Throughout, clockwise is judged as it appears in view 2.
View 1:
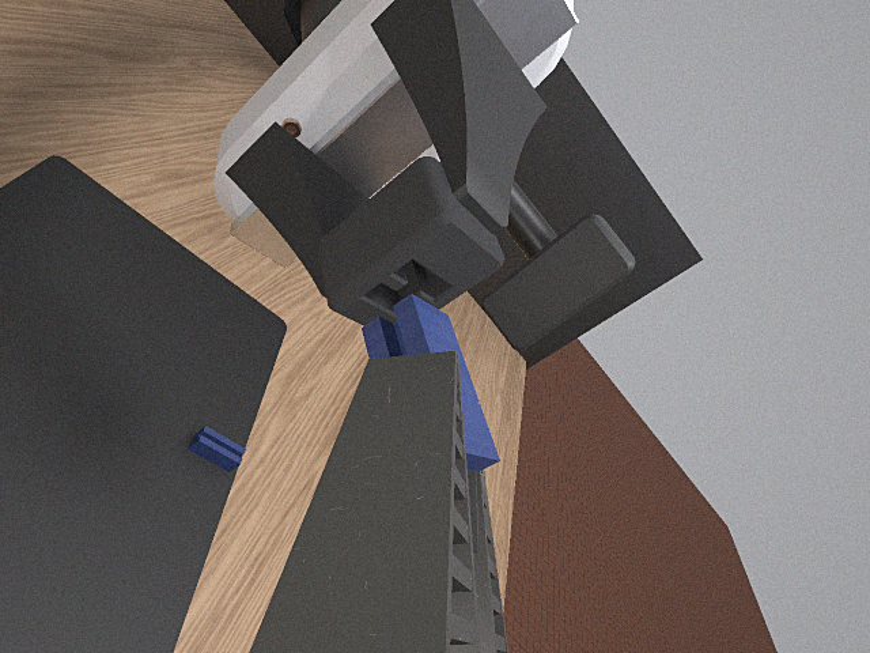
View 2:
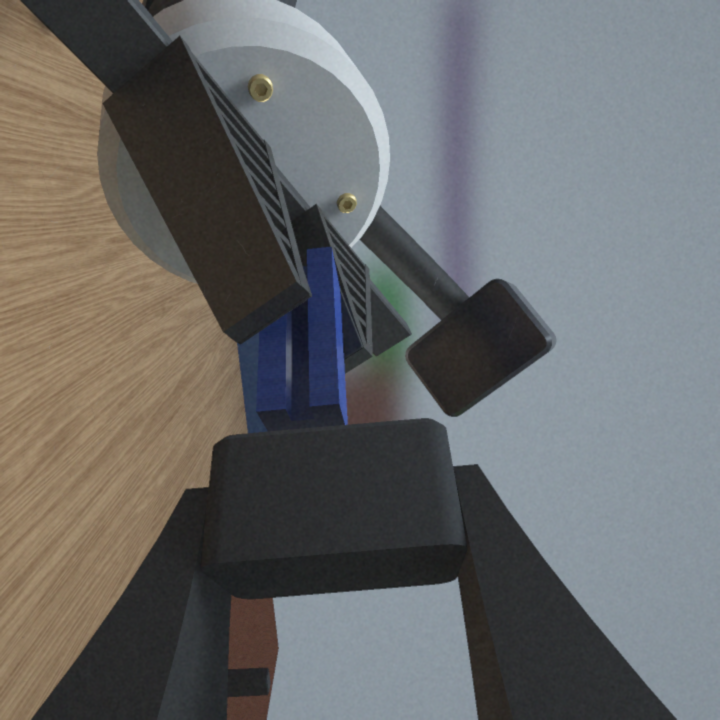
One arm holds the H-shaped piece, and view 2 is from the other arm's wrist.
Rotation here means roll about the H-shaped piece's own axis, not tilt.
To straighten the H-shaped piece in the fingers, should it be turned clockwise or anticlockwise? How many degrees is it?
anticlockwise, 25 degrees
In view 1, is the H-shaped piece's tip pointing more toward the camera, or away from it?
away
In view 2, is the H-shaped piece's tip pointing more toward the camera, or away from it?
toward
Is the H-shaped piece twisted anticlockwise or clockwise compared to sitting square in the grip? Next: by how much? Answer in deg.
clockwise, 25 degrees
